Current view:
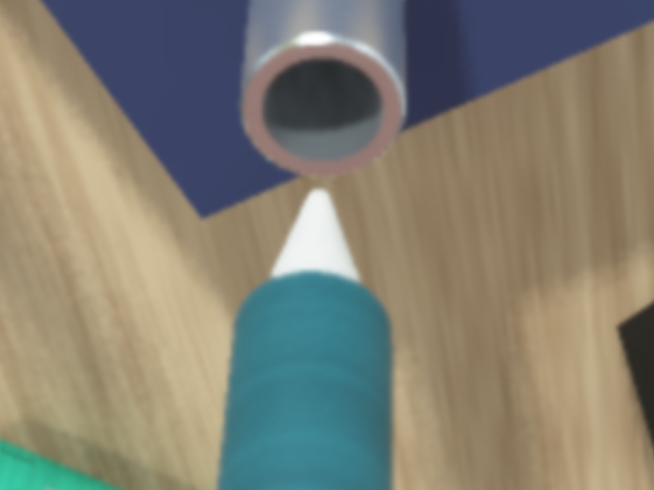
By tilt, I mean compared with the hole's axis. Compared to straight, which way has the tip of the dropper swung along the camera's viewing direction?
Away from the camera
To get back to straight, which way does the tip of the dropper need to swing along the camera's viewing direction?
Toward the camera
